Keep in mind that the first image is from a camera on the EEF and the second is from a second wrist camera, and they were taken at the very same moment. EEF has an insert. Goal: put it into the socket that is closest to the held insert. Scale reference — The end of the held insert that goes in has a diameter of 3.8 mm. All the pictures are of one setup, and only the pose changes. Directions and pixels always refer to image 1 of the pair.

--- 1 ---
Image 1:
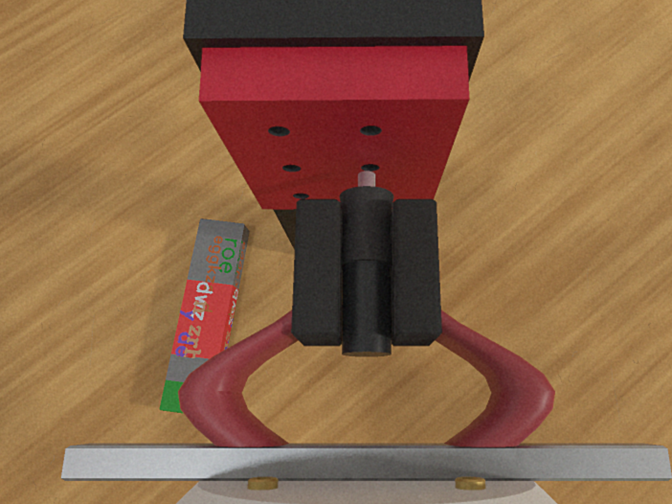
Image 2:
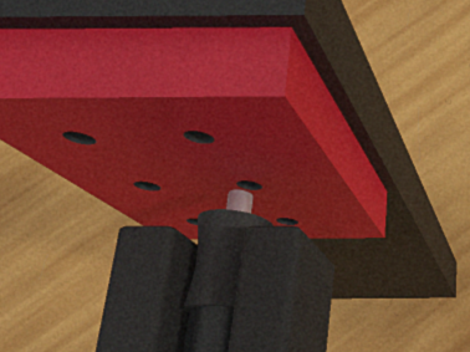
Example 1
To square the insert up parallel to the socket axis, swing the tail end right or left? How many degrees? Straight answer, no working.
0°

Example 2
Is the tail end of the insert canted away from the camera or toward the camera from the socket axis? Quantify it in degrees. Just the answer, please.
Toward, 2°

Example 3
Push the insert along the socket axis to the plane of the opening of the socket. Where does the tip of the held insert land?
(366, 166)

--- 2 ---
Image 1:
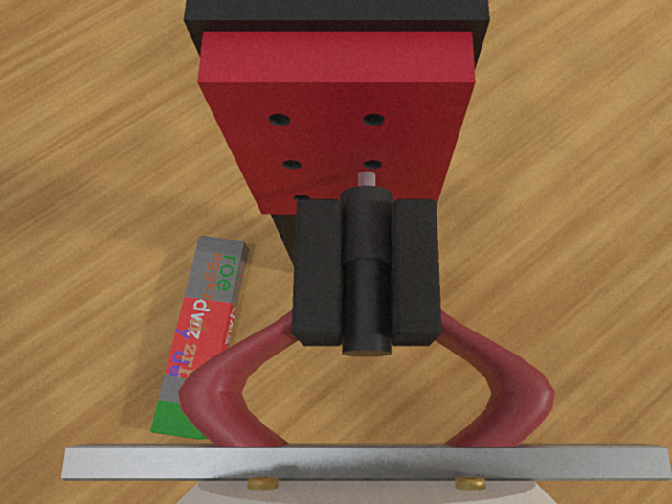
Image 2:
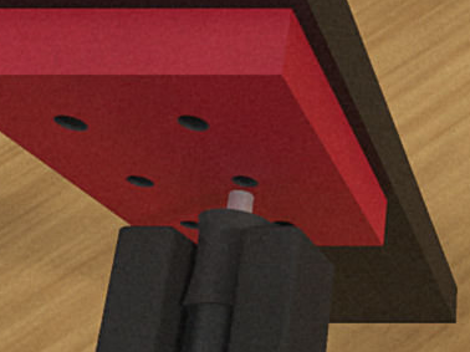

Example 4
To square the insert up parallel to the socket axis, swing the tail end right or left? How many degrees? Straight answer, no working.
0°

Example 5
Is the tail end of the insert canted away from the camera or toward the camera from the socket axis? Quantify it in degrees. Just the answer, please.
0°

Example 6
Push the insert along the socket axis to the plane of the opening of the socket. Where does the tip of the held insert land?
(366, 169)
